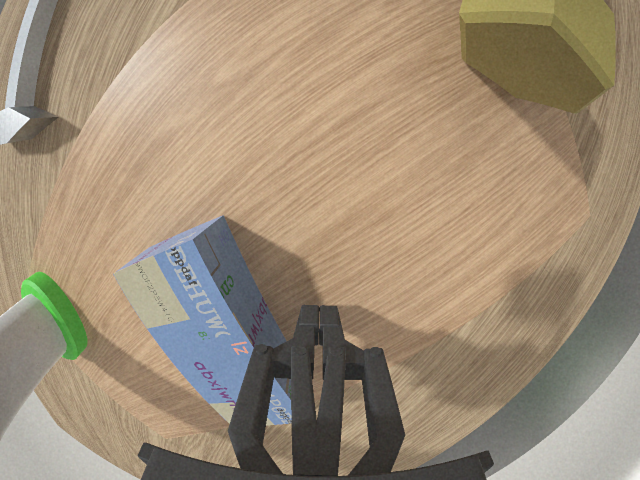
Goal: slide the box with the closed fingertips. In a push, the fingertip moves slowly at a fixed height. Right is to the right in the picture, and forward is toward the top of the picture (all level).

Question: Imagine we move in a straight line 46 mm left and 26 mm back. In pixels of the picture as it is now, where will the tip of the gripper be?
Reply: (239, 348)

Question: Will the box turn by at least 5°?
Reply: Yes.

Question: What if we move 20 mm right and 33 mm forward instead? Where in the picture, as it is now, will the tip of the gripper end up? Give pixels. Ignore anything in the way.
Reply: (364, 255)

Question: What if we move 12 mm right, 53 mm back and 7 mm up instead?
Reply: (338, 390)

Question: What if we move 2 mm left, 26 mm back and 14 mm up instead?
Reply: (314, 369)
